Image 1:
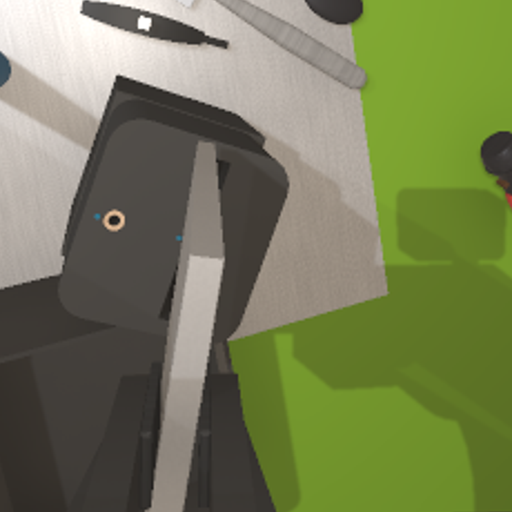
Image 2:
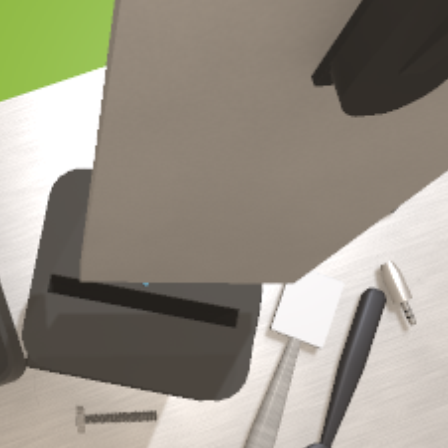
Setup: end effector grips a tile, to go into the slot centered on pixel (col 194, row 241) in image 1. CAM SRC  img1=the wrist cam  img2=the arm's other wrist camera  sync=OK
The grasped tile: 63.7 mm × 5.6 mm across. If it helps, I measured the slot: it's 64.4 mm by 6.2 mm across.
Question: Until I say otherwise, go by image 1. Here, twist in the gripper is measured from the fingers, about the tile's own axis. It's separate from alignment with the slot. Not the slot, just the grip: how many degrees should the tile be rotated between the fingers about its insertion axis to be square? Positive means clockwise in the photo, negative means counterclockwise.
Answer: -8°

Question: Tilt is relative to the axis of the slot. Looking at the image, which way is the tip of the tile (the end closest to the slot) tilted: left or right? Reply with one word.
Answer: right

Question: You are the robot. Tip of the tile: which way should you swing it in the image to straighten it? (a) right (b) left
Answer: b

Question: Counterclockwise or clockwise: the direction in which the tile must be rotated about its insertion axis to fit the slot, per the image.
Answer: clockwise

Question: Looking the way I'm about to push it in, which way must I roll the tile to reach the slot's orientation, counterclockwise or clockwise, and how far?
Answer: Clockwise, 10°.

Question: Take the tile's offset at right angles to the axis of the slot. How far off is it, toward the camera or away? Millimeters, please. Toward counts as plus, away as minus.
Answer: +11.3 mm

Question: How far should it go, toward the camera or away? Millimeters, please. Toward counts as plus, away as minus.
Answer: -11.3 mm

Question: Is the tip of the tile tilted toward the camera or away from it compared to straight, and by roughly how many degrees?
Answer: Away from the camera, 5°
